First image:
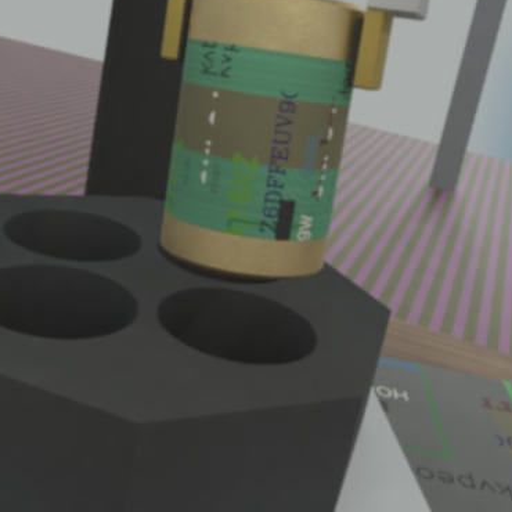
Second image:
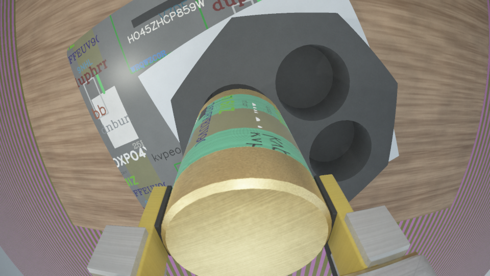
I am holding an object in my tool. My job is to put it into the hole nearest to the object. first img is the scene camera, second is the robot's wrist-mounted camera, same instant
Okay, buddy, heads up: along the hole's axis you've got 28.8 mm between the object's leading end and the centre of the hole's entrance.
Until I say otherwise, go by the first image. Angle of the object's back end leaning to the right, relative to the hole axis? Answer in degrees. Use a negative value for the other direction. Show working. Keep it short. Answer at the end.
Leading end at [241, 255]
50 mm back along its center line: [260, 128]
If it were straight, that would be at [266, 131]
The difference has a component of 6.4 px to the left
At about 2.68 px/mm, that's 6.4 / 2.68 = 2.4 mm
Its back end leans asin(2.4 / 50) = 3° that way, so its leading end points to the right
So: -3
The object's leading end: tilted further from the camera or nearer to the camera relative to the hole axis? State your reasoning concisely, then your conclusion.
If it were straight, the object would be seen about 69° from end-on
It's seen about 76° from end-on
Its back end leans 76 - 69 = 7° further from the camera, so its leading end points nearer to the camera
So: Nearer
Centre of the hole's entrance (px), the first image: [237, 322]
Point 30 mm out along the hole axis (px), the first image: [251, 253]
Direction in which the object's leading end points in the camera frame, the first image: [-0.14, 0.98, 0.16]
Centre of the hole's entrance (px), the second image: [237, 122]
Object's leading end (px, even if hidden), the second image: [239, 130]
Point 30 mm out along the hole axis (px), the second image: [235, 134]
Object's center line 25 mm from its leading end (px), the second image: [240, 148]
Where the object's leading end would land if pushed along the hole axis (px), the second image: [241, 118]
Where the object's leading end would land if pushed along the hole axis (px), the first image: [227, 322]
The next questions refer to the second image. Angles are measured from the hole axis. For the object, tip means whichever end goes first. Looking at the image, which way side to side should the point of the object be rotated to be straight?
Right
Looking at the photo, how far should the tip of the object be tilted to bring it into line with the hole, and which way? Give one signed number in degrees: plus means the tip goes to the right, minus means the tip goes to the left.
5°
